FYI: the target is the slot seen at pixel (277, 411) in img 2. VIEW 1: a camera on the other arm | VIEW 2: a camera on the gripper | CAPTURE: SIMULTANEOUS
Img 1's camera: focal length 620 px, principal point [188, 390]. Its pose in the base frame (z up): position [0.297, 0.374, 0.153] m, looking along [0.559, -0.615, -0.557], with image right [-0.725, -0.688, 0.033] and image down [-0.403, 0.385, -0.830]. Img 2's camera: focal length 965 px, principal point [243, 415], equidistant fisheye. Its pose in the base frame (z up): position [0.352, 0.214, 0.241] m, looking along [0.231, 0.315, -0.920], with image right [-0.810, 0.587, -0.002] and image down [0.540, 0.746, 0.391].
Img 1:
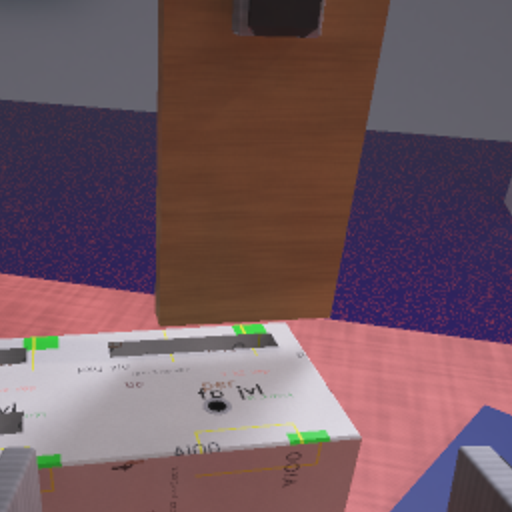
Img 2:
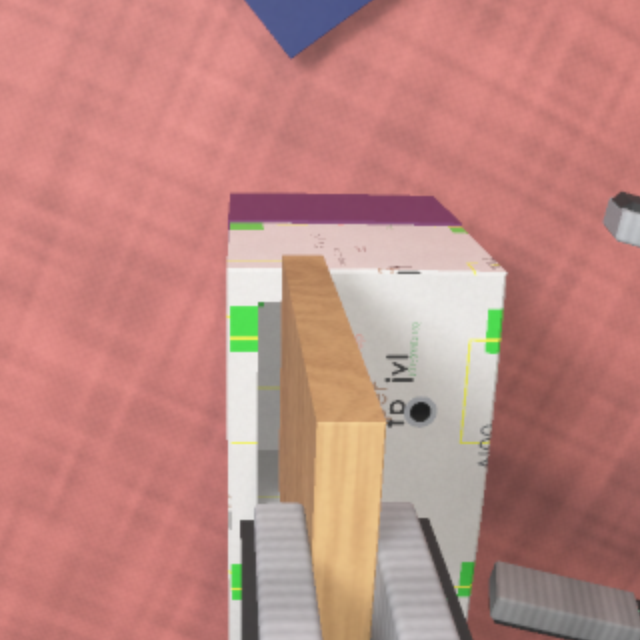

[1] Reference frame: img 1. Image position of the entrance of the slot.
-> [193, 344]
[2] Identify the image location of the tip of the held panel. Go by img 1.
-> [243, 315]
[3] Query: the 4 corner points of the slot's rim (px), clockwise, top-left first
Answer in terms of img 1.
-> [107, 342], [270, 332], [279, 346], [110, 357]
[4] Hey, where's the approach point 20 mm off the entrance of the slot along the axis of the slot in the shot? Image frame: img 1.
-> [196, 269]
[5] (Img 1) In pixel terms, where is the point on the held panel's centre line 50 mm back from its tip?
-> [266, 87]
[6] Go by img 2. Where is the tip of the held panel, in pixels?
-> [300, 372]
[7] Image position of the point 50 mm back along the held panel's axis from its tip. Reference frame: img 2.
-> [325, 511]
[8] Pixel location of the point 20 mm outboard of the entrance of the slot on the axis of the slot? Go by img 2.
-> [280, 458]
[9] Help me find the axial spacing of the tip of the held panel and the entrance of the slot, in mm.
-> 9.1 mm
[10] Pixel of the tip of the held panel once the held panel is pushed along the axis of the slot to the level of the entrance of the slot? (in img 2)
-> [297, 355]
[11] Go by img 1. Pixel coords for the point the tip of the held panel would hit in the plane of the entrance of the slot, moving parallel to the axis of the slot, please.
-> [240, 348]
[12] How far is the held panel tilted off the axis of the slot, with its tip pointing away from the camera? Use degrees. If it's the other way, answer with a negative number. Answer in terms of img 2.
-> 0
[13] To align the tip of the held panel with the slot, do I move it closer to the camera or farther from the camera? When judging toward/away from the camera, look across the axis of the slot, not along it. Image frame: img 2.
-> farther
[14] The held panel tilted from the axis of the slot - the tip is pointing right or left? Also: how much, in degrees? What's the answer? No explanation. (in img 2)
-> left, 1°
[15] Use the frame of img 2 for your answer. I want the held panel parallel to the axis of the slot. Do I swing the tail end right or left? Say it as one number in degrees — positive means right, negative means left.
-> -1
